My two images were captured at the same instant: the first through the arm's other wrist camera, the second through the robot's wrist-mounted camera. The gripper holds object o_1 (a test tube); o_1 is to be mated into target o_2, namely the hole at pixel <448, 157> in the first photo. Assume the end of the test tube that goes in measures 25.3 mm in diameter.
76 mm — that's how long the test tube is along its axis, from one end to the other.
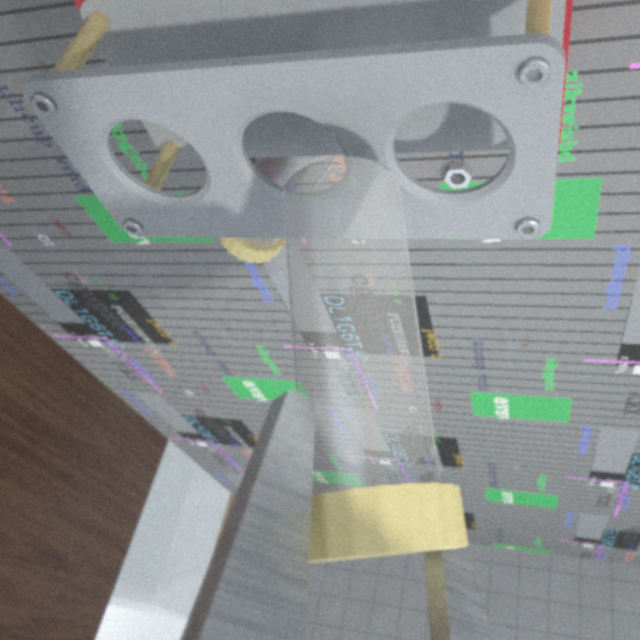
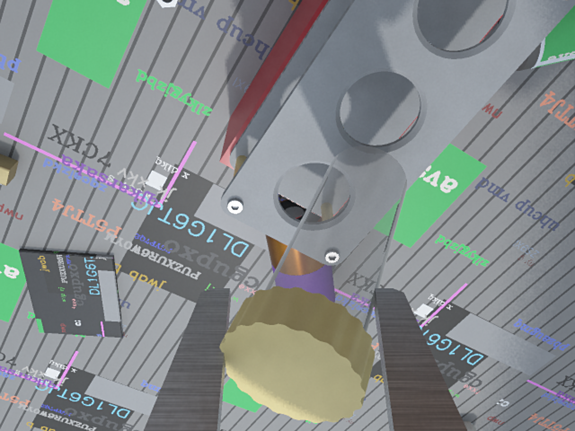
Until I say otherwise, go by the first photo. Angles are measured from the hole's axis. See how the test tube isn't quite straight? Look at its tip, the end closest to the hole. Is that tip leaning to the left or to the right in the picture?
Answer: Left
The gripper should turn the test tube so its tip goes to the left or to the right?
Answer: So the tip goes to the right.
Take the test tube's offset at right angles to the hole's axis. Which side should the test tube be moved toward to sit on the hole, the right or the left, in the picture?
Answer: right
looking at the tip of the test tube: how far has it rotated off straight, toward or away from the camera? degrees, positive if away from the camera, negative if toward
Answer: -9°
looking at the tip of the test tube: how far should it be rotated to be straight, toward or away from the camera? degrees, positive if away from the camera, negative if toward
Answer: +9°
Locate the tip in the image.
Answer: x=340, y=189
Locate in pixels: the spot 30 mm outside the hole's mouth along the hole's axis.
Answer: x=432, y=259
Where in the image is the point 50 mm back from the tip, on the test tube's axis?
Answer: x=363, y=412
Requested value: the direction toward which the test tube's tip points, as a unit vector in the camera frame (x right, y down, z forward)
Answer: [-0.10, -0.94, 0.33]
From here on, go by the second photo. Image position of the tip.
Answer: x=367, y=179
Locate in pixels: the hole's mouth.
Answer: x=314, y=197
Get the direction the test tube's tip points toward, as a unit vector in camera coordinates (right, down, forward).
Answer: [0.33, -0.59, 0.74]
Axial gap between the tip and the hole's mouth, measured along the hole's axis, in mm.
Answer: 14.6 mm
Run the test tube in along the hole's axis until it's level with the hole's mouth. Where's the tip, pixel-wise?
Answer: x=361, y=158
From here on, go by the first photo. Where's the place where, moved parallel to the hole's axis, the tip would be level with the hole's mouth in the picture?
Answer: x=353, y=143
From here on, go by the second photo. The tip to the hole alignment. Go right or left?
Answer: left
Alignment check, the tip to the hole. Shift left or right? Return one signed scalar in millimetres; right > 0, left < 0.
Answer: -18.3
